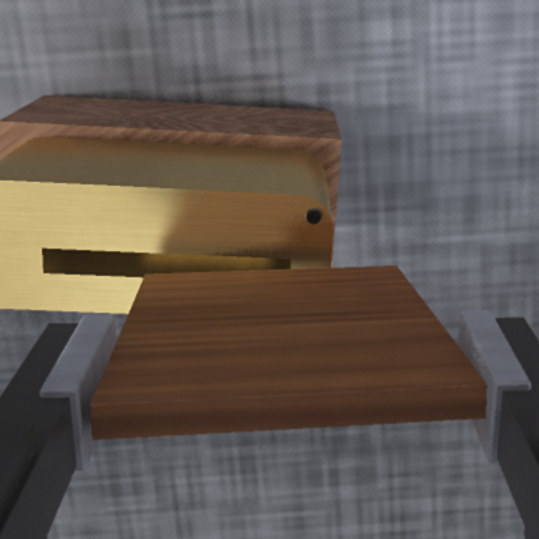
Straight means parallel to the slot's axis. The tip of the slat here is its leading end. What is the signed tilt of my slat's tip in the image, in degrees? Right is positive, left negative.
-2.3°
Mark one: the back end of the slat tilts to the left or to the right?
right
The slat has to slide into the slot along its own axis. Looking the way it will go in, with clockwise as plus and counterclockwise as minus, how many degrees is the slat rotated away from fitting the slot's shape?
-3.4°
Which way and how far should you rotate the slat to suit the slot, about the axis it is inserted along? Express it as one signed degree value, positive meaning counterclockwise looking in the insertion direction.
-3.4°
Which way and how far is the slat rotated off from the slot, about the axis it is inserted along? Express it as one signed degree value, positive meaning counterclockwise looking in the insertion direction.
+3.4°
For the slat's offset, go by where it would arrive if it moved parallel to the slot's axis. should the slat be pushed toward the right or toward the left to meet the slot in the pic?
toward the left
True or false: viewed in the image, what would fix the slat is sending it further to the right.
False
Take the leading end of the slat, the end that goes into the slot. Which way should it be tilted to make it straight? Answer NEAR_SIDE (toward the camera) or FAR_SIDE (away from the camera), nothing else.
NEAR_SIDE
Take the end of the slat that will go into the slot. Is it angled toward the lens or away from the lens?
Away from the lens
